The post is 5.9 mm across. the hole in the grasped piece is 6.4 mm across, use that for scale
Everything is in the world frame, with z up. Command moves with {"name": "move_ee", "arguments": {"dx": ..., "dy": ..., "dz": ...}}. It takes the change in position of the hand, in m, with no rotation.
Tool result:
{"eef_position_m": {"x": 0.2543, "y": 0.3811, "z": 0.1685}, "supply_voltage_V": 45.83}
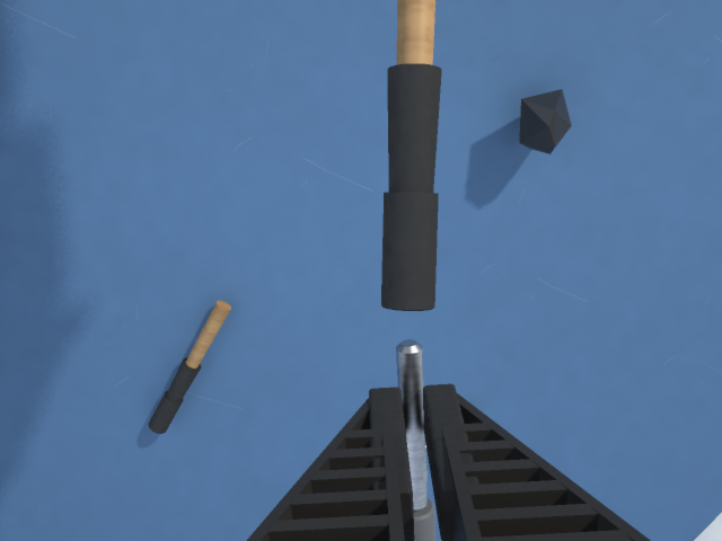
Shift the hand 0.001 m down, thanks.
{"name": "move_ee", "arguments": {"dx": 0.0000, "dy": 0.0000, "dz": -0.0010}}
